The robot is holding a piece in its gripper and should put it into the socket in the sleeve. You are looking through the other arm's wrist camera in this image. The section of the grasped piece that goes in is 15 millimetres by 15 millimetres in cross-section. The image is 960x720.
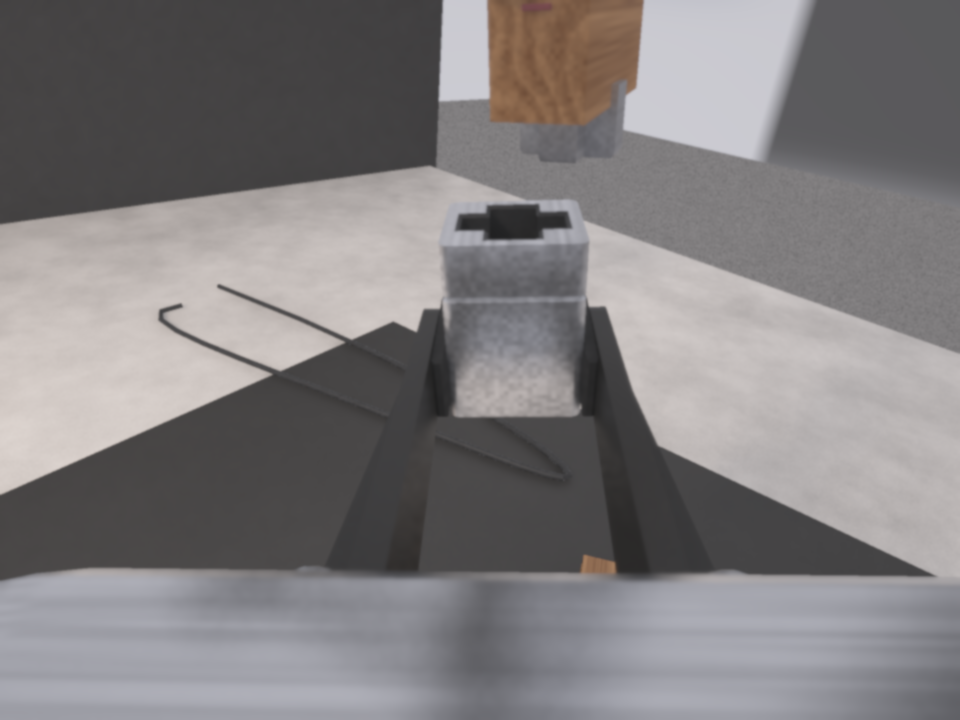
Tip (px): (570, 152)
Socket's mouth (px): (513, 220)
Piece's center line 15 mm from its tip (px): (574, 46)
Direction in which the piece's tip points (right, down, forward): [0.04, 0.86, 0.51]
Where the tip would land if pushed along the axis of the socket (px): (568, 210)
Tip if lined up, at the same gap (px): (512, 160)
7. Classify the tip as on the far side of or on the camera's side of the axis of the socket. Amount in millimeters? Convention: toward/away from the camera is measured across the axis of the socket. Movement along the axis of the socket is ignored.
5.2 mm to the far side
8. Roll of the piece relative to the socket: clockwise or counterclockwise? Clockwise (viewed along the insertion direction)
Clockwise
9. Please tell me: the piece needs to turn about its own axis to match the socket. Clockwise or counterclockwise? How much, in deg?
20 degrees counterclockwise
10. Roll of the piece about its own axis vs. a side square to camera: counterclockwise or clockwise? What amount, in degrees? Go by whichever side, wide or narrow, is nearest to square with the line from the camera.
15 degrees clockwise
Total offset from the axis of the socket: 10.4 mm
